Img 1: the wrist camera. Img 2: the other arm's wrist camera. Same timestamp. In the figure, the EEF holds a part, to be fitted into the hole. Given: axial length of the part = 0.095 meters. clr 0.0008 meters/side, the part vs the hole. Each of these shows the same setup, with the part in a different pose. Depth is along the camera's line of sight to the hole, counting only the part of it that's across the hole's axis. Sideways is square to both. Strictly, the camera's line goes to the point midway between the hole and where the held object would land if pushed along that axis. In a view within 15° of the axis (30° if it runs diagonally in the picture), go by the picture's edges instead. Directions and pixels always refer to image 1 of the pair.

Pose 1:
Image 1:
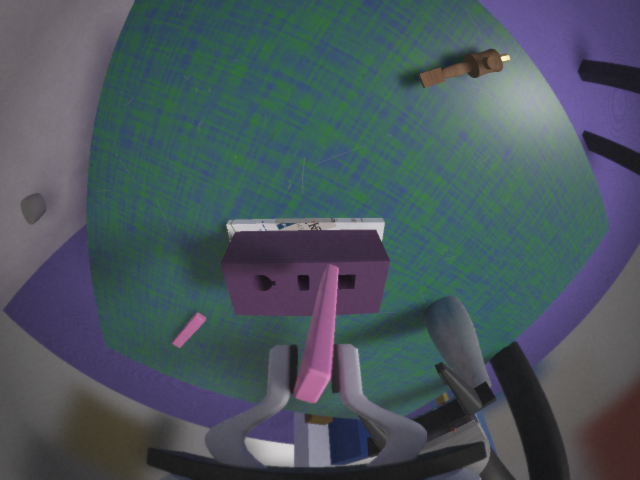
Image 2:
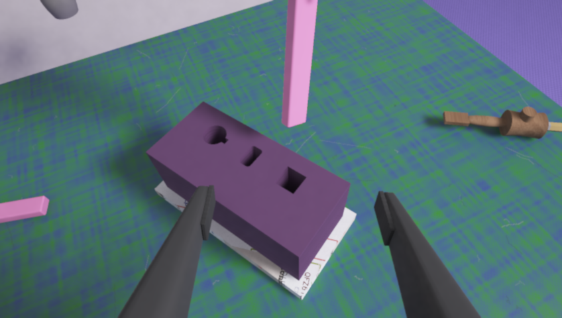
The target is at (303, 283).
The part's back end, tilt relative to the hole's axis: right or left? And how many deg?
Left, 7°
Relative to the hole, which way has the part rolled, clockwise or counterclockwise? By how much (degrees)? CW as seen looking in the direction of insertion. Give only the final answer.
Clockwise, 19°
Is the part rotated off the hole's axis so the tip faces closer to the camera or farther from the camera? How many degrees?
Farther, 19°
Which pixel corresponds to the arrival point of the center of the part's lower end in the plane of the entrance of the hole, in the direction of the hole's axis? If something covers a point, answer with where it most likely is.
(327, 255)
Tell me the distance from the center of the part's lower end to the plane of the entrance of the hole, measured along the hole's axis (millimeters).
20.3 mm

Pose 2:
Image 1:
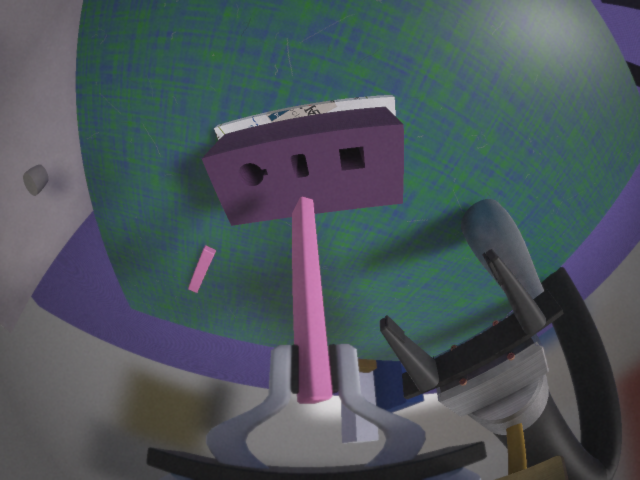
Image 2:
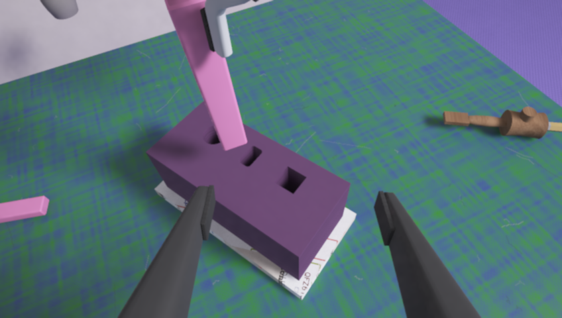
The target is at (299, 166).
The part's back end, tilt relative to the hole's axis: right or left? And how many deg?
Right, 6°
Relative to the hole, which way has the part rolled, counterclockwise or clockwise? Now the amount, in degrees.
Clockwise, 33°
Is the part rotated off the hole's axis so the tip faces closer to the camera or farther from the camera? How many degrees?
Closer, 4°
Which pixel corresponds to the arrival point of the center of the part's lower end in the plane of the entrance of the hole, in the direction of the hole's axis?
(305, 181)
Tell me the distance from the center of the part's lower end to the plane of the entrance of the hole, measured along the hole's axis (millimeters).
27.3 mm

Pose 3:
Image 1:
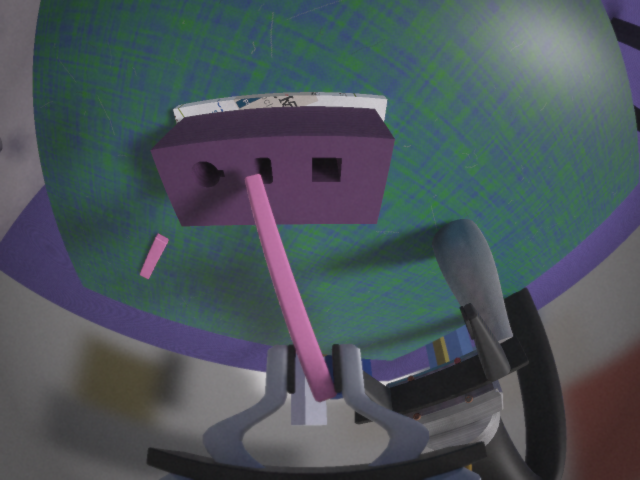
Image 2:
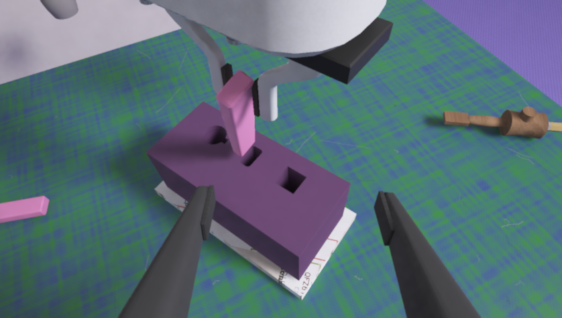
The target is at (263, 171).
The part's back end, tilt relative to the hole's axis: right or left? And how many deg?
Right, 24°
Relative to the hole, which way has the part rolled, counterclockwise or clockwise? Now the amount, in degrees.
Clockwise, 2°
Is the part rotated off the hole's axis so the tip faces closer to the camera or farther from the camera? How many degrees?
Closer, 8°
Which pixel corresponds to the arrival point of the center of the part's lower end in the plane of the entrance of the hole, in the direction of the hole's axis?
(257, 172)
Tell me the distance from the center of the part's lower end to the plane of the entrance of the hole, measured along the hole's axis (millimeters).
9.9 mm

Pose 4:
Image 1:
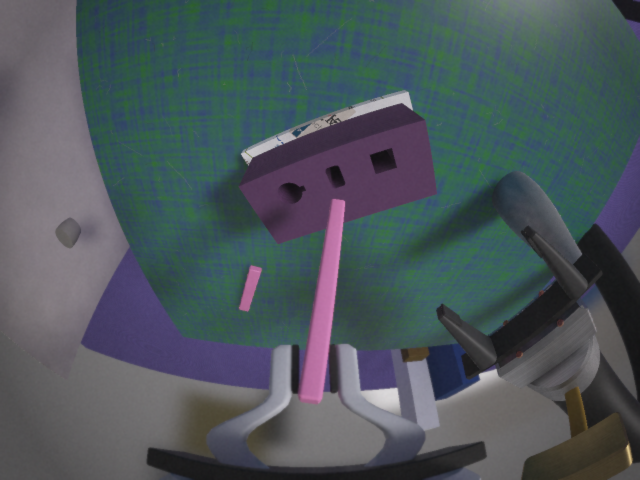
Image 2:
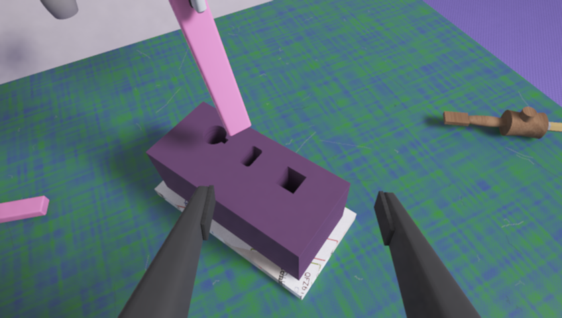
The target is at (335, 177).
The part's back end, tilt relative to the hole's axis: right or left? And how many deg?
Left, 9°
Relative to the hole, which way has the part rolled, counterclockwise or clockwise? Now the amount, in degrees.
Clockwise, 25°
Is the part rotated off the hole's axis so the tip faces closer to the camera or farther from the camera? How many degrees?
Closer, 3°
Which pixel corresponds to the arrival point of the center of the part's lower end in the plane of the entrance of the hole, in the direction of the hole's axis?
(333, 181)
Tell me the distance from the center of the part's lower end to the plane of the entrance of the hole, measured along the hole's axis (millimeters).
29.3 mm
